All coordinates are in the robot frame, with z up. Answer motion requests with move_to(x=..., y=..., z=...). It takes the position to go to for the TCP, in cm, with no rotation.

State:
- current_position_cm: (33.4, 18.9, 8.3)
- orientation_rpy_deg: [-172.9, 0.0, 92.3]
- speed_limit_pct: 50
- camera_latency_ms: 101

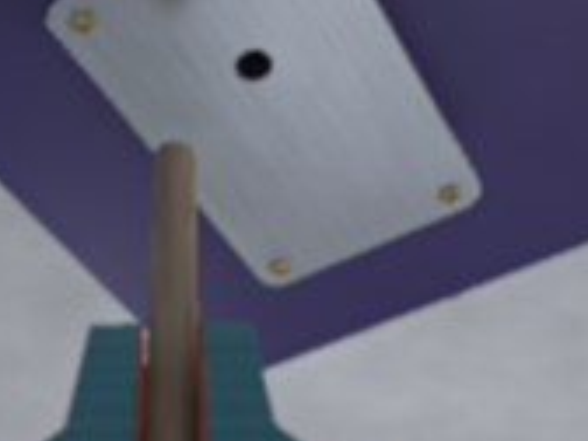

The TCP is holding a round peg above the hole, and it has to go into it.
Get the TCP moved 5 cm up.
move_to(x=33.4, y=18.9, z=13.3)
